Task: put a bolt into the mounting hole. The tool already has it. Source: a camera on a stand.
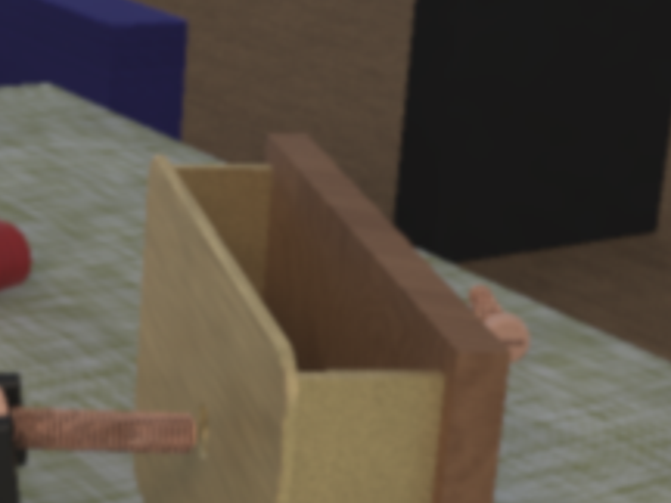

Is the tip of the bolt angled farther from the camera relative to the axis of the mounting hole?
yes

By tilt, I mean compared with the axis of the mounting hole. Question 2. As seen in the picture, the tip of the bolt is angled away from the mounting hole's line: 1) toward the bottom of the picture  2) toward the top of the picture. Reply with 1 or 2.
1

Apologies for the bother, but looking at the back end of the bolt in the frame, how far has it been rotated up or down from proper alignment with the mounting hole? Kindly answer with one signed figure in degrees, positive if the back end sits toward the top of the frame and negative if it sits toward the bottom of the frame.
+2.5°

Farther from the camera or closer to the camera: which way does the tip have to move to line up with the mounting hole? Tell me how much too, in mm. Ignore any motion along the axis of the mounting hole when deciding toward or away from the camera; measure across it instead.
Can't tell exactly from this view: probably between 6 mm closer and 7 mm farther. A closer look or another angle would help.
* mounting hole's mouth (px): (202, 430)
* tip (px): (188, 433)
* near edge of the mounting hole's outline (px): (207, 430)
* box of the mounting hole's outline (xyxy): [197, 406, 207, 454]
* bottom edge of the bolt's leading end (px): (188, 454)
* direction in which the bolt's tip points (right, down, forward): [0.91, 0.06, 0.41]
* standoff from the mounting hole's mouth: 4 mm
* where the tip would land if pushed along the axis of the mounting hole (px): (207, 433)
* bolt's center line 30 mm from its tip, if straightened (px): (30, 436)
